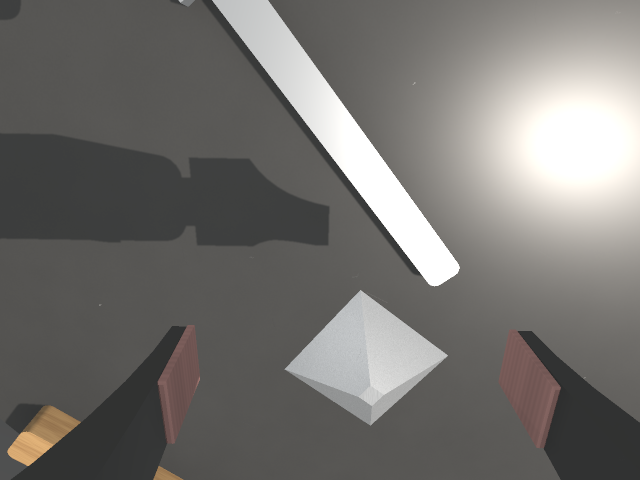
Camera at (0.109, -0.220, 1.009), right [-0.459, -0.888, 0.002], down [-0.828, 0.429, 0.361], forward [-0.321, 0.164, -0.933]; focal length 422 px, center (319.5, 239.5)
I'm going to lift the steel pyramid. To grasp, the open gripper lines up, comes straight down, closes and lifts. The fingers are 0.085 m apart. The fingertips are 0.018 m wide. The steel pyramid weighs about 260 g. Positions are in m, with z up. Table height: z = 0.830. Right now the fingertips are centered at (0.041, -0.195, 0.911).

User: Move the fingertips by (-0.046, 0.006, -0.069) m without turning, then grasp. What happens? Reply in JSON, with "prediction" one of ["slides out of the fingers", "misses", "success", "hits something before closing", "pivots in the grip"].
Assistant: {"prediction": "slides out of the fingers"}
